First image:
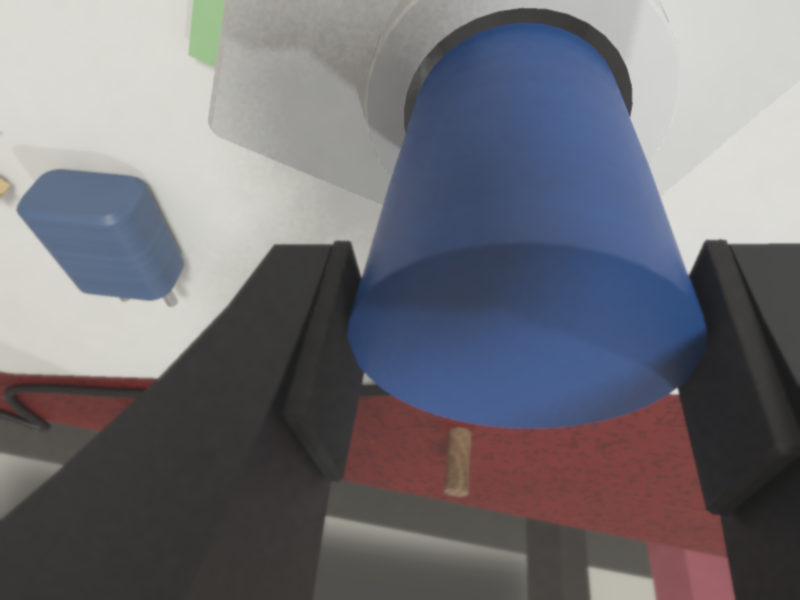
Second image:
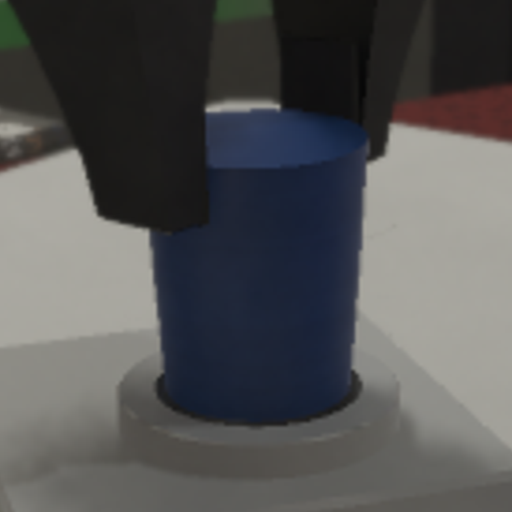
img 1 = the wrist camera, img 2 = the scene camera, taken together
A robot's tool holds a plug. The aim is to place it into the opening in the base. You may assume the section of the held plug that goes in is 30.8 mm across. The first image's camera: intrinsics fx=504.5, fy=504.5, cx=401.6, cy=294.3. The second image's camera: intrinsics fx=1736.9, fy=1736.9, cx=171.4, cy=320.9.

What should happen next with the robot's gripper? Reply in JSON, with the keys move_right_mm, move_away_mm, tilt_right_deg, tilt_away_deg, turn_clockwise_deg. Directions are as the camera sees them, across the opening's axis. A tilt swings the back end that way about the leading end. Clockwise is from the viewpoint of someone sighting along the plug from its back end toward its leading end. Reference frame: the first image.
{"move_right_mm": 0.1, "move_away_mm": 0.0, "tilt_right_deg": 0, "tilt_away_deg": 0, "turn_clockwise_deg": 0}
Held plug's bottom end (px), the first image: x=512, y=125
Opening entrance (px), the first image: x=512, y=124
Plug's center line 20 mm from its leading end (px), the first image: x=513, y=224
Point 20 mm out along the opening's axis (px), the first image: x=514, y=223
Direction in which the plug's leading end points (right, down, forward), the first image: [0.13, -0.79, 0.60]
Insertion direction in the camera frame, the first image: [0.12, -0.79, 0.60]
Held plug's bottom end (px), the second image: x=257, y=383
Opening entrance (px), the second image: x=258, y=384
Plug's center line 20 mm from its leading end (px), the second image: x=255, y=258
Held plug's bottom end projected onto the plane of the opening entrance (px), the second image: x=257, y=384
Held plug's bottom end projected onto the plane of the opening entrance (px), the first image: x=512, y=124
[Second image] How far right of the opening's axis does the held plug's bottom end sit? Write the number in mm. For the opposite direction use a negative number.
0
